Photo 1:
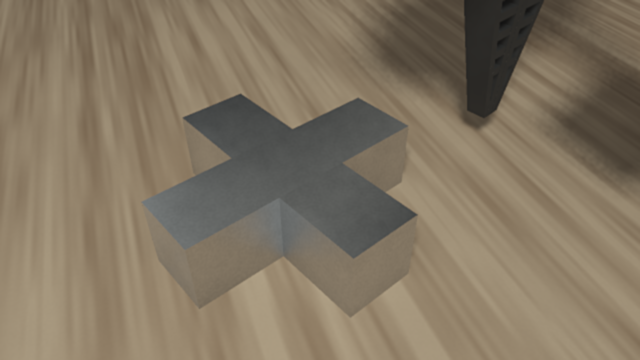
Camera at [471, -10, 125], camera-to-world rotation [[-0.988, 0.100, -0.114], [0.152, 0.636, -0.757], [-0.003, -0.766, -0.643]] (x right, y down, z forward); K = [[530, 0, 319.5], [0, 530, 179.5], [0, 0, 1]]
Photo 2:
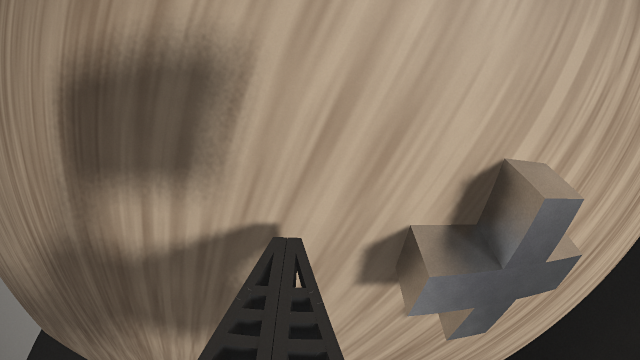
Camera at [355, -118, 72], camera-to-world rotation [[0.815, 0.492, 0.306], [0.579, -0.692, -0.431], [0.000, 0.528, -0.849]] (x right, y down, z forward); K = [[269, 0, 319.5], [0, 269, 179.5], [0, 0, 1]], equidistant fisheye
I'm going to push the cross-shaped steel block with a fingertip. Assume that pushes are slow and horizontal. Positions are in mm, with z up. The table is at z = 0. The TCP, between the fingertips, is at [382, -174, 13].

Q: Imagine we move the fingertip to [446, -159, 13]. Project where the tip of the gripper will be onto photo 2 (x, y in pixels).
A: [443, 283]

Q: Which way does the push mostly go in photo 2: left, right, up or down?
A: right

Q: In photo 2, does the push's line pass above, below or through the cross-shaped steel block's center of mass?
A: Below it

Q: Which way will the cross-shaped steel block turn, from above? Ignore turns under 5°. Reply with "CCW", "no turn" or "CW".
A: CCW
